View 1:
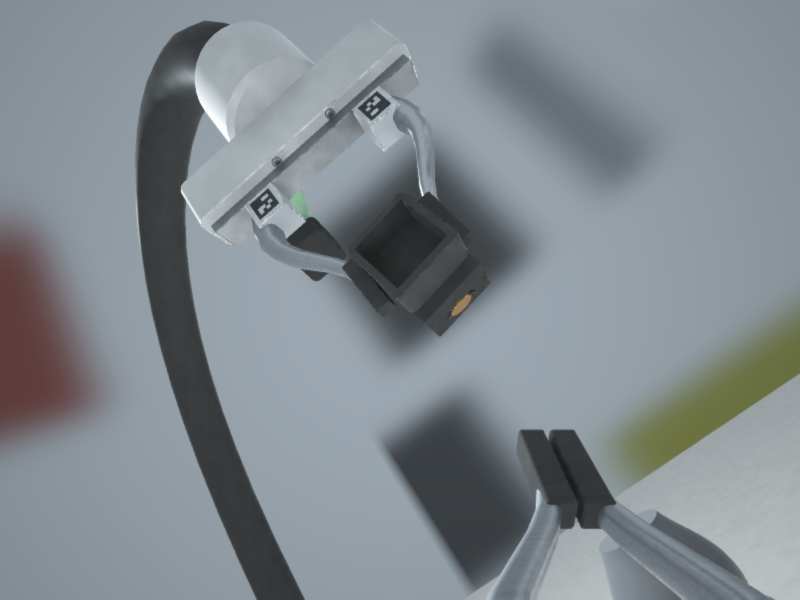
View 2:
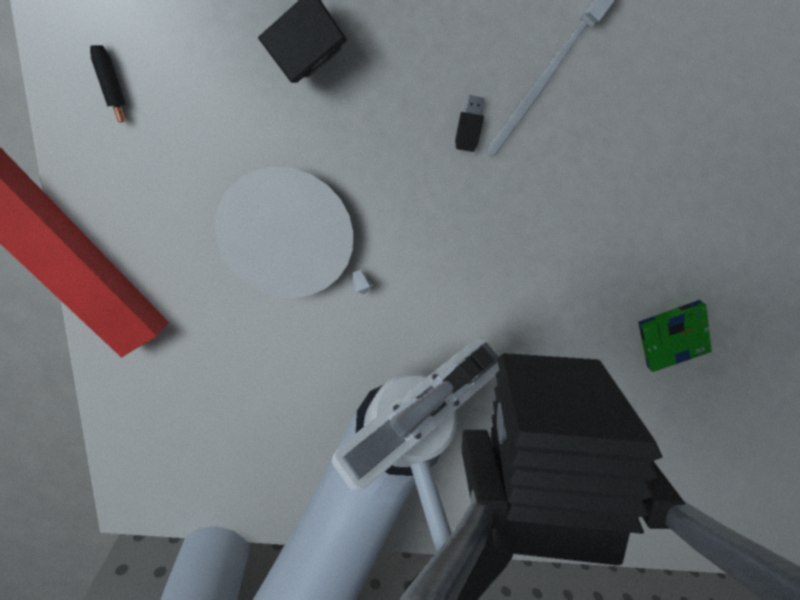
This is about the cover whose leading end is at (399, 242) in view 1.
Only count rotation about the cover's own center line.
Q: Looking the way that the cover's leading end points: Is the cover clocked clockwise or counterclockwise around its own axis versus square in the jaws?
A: Clockwise

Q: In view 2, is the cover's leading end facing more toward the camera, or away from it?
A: Away

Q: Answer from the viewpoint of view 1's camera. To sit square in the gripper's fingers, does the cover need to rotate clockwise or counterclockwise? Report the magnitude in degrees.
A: Clockwise, 7 deg
